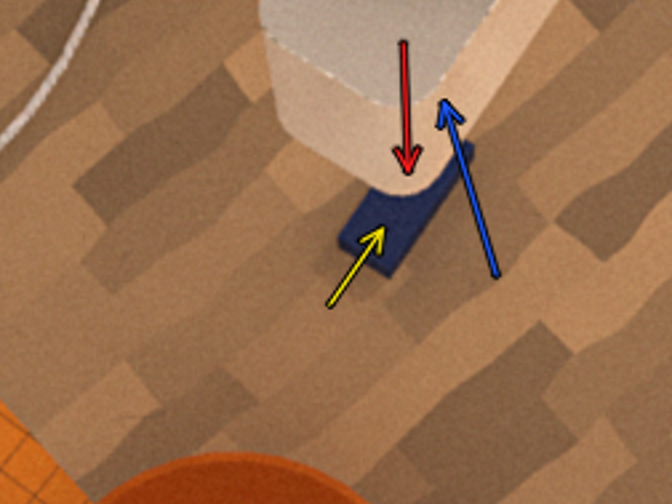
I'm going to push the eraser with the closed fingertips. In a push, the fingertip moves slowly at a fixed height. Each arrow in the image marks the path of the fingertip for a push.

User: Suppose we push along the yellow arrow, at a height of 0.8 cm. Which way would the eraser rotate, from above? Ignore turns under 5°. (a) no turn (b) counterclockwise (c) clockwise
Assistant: a
